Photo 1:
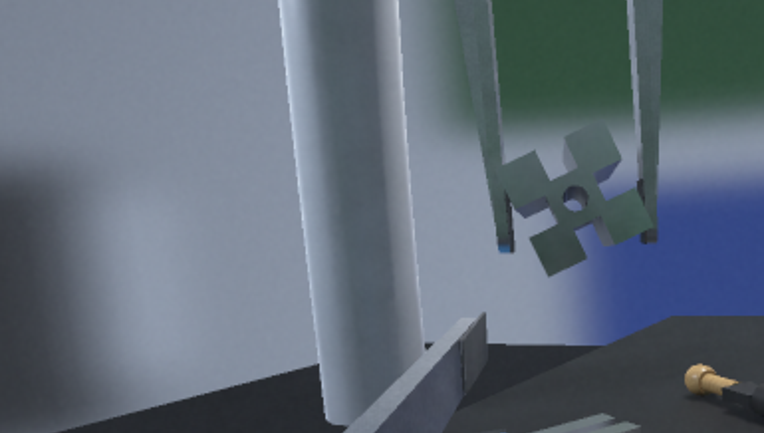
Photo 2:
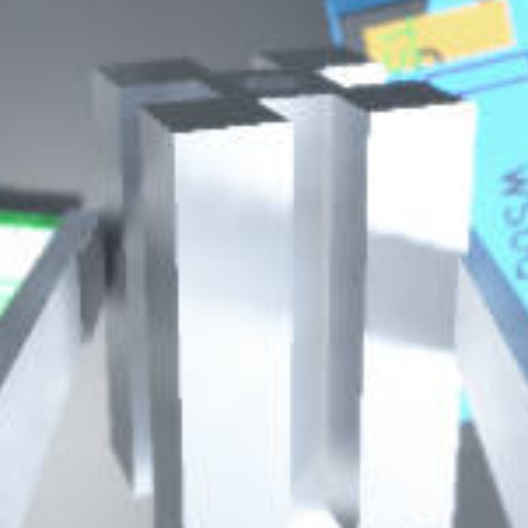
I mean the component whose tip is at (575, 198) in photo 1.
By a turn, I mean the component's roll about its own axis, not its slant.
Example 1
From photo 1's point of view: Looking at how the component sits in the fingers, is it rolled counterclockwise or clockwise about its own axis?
Counterclockwise

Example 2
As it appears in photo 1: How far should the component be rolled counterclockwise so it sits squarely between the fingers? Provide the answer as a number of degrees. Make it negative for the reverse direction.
-22

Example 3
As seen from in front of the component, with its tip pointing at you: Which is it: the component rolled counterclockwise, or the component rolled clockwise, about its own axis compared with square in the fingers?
Counterclockwise

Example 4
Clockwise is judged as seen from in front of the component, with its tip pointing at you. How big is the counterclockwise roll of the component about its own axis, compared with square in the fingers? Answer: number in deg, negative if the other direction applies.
22
